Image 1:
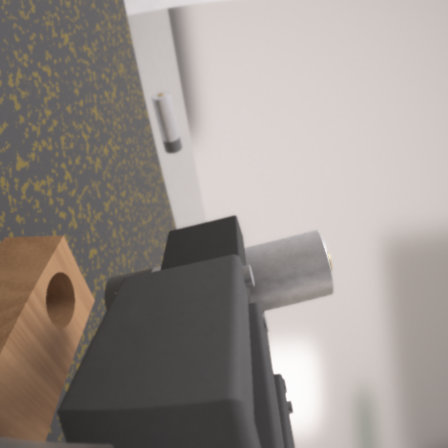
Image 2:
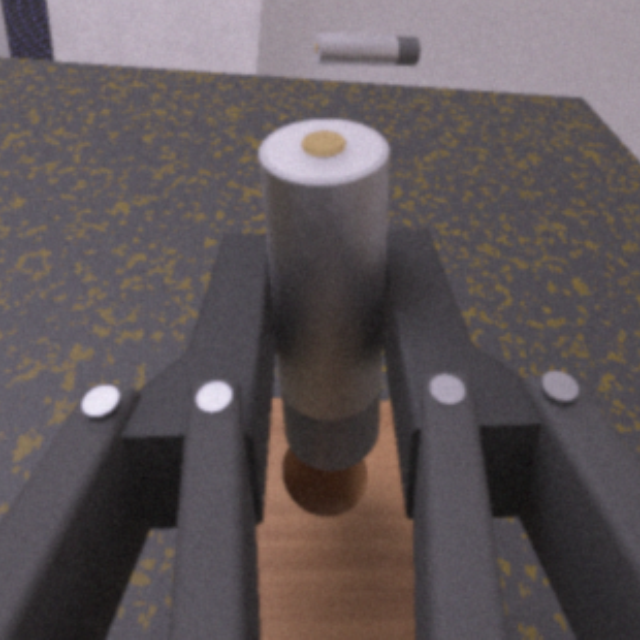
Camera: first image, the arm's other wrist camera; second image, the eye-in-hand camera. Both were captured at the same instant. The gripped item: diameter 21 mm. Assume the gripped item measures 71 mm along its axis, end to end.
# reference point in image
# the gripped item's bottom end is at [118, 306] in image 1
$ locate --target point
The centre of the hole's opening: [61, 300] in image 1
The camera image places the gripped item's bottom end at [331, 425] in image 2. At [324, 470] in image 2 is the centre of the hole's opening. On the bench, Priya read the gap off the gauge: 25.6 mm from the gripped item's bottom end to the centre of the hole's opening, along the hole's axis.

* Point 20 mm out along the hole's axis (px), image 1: [108, 301]
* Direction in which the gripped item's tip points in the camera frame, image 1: [-0.96, 0.25, 0.12]
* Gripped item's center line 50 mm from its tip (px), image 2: [326, 245]
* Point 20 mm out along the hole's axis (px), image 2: [336, 424]
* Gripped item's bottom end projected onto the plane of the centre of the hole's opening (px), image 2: [317, 484]
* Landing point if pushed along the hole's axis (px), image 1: [56, 303]
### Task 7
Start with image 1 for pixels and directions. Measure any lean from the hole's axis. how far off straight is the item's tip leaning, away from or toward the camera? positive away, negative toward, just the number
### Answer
+3°
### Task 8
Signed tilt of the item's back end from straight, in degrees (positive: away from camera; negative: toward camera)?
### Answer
-3°
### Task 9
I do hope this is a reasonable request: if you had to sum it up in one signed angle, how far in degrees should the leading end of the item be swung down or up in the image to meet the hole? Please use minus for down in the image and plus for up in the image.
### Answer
+9°
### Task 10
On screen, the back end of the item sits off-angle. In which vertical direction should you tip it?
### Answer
Down
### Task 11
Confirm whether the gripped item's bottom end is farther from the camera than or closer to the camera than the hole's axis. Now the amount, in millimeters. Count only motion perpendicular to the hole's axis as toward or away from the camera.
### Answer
Closer, 4 mm
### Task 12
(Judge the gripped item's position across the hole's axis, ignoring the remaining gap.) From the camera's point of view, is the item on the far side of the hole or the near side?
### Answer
The near side
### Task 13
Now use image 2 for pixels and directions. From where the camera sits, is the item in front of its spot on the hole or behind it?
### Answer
in front
